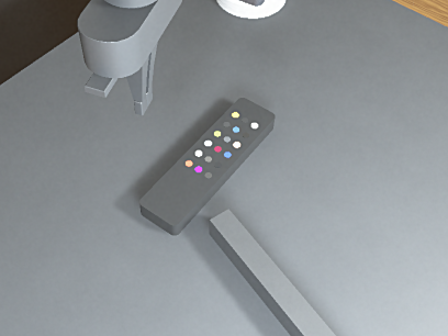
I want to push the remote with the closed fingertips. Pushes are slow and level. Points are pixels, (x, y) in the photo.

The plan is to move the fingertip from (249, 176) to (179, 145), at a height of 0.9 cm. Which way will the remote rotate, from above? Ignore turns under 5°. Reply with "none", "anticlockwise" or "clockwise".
anticlockwise
